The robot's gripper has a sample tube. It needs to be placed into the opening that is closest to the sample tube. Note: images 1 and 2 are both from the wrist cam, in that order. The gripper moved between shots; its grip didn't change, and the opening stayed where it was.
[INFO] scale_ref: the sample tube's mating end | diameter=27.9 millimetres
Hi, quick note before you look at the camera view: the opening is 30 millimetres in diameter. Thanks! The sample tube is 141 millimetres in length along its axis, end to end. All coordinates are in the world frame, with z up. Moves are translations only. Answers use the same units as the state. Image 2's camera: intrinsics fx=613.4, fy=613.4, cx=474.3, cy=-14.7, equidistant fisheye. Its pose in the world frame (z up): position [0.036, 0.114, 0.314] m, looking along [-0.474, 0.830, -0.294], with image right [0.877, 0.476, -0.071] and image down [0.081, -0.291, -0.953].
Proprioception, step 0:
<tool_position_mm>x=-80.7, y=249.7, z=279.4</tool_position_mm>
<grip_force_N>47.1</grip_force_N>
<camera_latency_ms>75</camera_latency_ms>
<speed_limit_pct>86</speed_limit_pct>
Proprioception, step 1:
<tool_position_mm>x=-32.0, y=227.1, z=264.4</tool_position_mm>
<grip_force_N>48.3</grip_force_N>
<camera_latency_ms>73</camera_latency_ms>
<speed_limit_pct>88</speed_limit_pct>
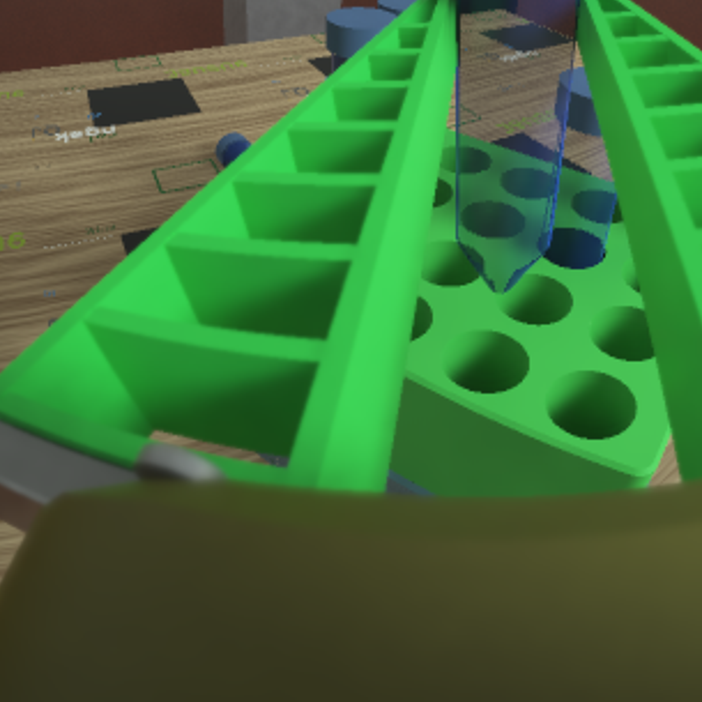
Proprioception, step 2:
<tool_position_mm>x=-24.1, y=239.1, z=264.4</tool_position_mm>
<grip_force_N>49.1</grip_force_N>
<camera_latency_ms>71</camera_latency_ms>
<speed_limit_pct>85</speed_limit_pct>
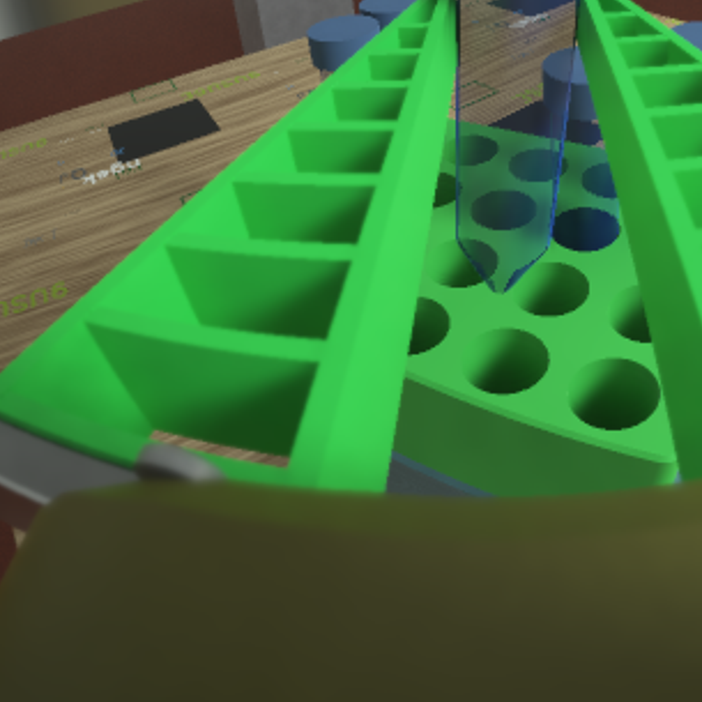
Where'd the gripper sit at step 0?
x=-80.7, y=249.7, z=279.4
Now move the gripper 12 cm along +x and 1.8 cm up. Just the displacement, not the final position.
x=120.0, y=0.0, z=18.0
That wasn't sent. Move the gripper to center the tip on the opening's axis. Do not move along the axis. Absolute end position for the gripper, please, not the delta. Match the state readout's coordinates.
x=-20.1, y=231.9, z=264.4
